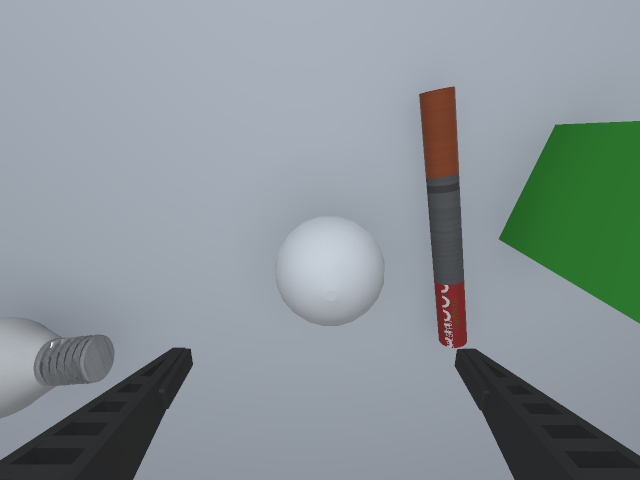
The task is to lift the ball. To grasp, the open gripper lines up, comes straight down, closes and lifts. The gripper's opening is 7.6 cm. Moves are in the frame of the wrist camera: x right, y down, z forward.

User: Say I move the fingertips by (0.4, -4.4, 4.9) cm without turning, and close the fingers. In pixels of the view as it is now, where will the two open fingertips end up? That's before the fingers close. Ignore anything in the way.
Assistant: (245, 217) and (418, 217)

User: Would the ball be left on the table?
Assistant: Yes
